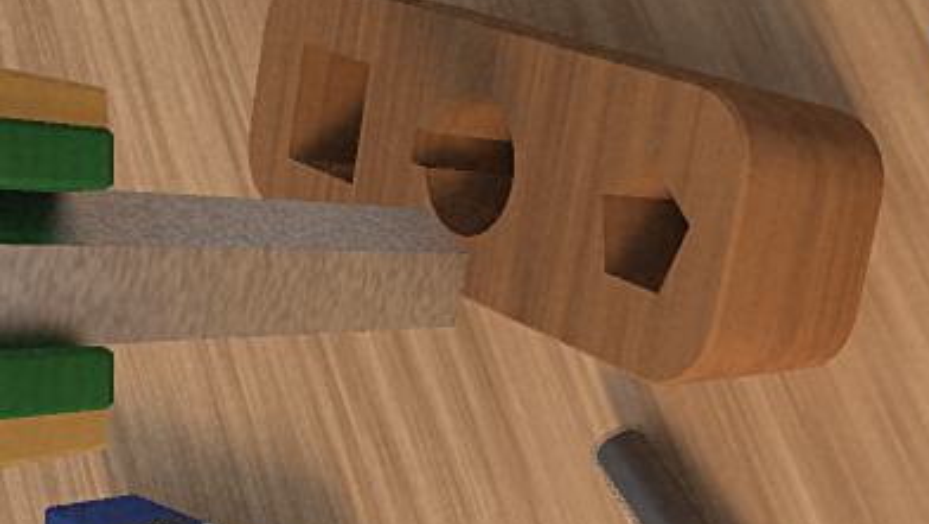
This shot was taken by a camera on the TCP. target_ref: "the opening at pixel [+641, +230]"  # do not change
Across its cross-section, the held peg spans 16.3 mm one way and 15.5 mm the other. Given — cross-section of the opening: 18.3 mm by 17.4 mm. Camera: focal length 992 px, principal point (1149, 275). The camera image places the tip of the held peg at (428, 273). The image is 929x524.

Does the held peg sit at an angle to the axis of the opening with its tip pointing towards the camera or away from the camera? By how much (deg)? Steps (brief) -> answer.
Tip at (428, 273)
30 mm back along its center line: (132, 273)
If it were straight, that would be at (120, 274)
The difference has a component of 11.1 px towards the camera
At about 4.64 px/mm, that's 11.1 / 4.64 = 2.4 mm
Its back end leans asin(2.4 / 30) = 5° that way, so its tip points away from the camera
Answer: away, 5 degrees
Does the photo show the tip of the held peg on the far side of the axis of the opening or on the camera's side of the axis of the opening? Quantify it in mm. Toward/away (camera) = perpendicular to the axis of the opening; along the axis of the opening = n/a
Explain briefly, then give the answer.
Tip at (428, 273), opening at (641, 230)
Gap along the axis ≈ 17.4 mm
Pushed straight in, it lands at (554, 272)
Its miss has a component of 85.9 px away from the camera
Scale that way ≈ 4.71 px/mm
Offset = 85.9 / 4.71 = 18.2 mm
Answer: far side, 18.2 mm
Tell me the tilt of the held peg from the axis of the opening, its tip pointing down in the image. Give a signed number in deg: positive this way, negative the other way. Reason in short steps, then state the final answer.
Tip at (428, 273)
30 mm back along its center line: (132, 273)
If it were straight, that would be at (120, 274)
The difference has a component of 1.4 px up in the image
At about 9.6 px/mm, that's 1.4 / 9.6 = 0.1 mm
Its back end leans asin(0.1 / 30) = 0° that way
Answer: 0
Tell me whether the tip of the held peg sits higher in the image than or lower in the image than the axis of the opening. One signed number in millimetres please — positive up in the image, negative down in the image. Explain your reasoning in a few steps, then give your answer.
Tip at (428, 273), opening at (641, 230)
Gap along the axis ≈ 17.4 mm
Pushed straight in, it lands at (554, 272)
Its miss has a component of 44.2 px down in the image
Scale that way ≈ 6.93 px/mm
Offset = 44.2 / 6.93 = 6.4 mm
Answer: -6.4
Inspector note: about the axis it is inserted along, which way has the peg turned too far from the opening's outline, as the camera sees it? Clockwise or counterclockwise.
counterclockwise
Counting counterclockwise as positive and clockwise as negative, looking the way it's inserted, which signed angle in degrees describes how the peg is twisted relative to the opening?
15°
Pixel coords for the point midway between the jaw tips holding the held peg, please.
(66, 268)
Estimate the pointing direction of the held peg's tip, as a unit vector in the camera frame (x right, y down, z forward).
[0.34, 0.00, 0.94]
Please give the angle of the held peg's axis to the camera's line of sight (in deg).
56 degrees
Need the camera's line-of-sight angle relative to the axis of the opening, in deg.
52 degrees
